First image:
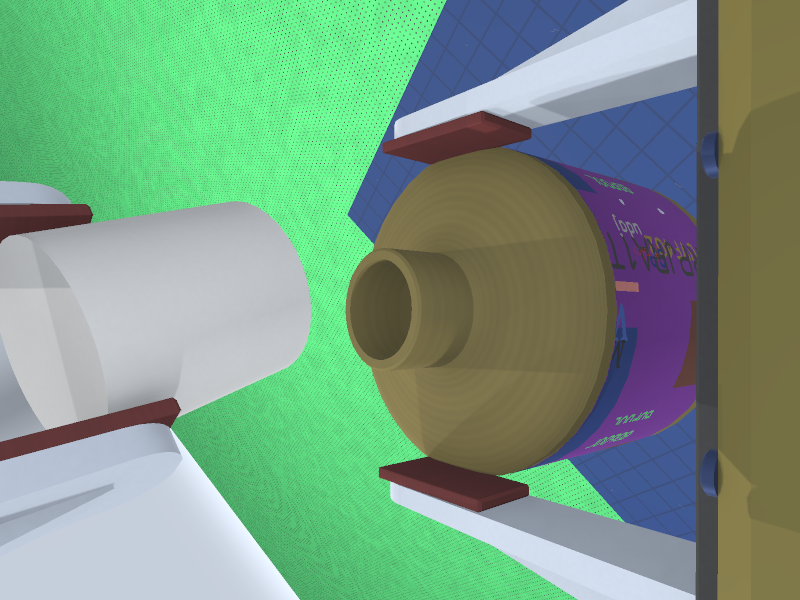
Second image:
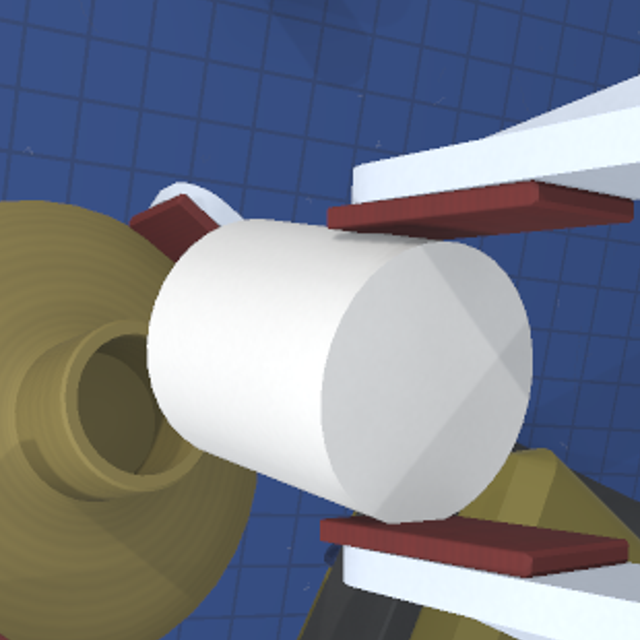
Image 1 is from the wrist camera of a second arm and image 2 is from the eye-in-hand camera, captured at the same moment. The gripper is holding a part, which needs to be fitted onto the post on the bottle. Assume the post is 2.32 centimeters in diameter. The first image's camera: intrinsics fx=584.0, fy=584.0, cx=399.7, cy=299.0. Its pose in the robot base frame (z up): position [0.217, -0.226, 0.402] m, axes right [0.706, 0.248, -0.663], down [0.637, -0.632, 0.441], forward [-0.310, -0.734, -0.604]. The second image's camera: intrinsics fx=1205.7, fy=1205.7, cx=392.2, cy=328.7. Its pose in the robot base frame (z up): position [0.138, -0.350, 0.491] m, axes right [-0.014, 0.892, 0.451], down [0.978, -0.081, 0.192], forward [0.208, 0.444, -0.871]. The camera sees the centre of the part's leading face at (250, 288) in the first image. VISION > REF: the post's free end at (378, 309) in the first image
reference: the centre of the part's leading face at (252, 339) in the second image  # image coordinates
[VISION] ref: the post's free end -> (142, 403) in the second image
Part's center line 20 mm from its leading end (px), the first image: (134, 323)
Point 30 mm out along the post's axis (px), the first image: (226, 307)
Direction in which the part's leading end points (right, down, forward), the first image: [0.60, -0.25, 0.76]
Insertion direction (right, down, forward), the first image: [0.77, 0.02, 0.64]
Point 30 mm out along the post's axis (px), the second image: (277, 362)
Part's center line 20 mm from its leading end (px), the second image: (360, 366)
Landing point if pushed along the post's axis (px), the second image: (143, 376)
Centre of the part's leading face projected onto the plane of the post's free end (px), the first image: (373, 292)
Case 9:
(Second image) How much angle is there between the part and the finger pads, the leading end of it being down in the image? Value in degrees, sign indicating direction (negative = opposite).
-9
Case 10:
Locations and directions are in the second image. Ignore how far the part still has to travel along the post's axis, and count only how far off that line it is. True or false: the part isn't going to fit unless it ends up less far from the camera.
True
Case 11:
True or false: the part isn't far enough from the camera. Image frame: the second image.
False
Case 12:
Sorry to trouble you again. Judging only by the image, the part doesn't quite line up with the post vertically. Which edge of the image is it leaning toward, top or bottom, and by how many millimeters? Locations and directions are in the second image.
Top, 3.4 mm
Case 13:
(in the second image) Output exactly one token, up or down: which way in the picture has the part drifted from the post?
up
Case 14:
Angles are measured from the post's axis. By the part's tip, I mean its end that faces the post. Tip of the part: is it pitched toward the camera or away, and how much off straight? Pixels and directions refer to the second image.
Away, 6°
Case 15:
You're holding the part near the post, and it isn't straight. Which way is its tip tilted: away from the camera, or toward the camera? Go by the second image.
away
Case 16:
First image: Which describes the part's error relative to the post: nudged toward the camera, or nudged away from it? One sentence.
It's nudged away from the camera.
